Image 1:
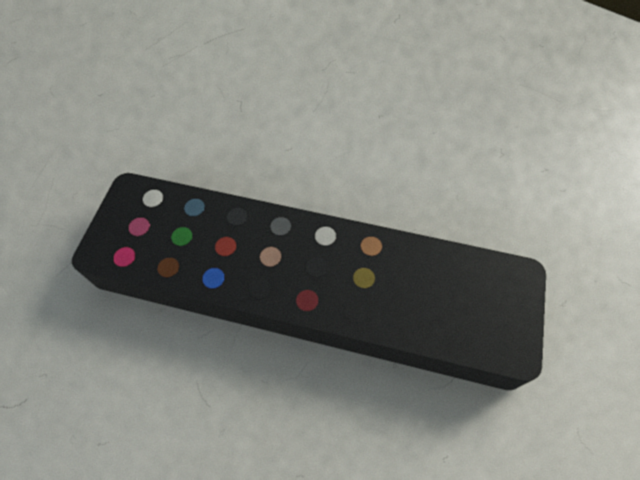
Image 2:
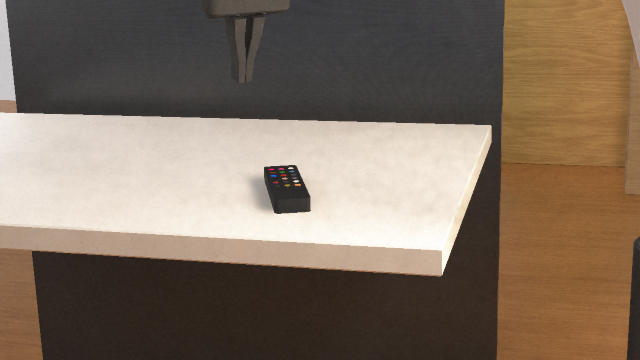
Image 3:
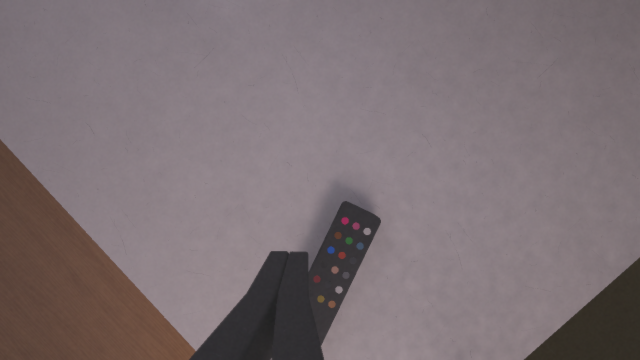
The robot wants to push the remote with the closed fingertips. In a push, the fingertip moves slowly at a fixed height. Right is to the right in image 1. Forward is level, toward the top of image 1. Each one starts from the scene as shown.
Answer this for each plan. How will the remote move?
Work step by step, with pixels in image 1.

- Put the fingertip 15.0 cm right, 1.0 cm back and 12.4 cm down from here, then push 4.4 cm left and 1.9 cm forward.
Center of mass: (306, 274)
Path: (622, 402) to (469, 340)
The line of the push goes through the center of mass.
That leaves almost no lever to turn it.
Answer: It slides along with almost no turn.

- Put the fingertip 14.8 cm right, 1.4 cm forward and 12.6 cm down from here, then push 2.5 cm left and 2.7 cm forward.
Center of mass: (306, 274)
Path: (593, 327) to (501, 253)
Looking along the push, its line passes 5.7 cm right of the center of mass.
Pushing on the right turns it counterclockwise.
Answer: It slides, and turns counterclockwise by about 10° (seen from above).

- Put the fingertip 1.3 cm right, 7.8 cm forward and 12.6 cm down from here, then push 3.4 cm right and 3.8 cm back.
Center of mass: (306, 274)
Path: (205, 170) to (288, 257)
The line of the push goes through the center of mass.
The fingertip meets that side 56° from head-on, so it slides along it, and the force ends up right of the center of mass.
That turns it counterclockwise.
Answer: It slides, and turns counterclockwise by about 20° (seen from above).

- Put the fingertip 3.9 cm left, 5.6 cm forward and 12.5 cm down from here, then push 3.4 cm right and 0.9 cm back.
Center of mass: (306, 274)
Path: (60, 218) to (146, 238)
The line of the push goes through the center of mass.
That leaves almost no lever to turn it.
Answer: It slides along with almost no turn.

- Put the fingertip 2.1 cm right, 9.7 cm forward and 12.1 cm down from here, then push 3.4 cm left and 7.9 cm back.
Center of mass: (306, 274)
Path: (226, 124) to (103, 314)
Looking along the push, its line passes 5.5 cm right of the center of mass.
Pushing on the right turns it counterclockwise.
Answer: It slides, and turns counterclockwise by about 35° (seen from above).

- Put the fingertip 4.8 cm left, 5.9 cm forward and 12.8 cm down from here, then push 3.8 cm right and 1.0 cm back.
Center of mass: (306, 274)
Path: (43, 217) to (138, 239)
The line of the push goes through the center of mass.
That leaves almost no lever to turn it.
Answer: It slides along with almost no turn.
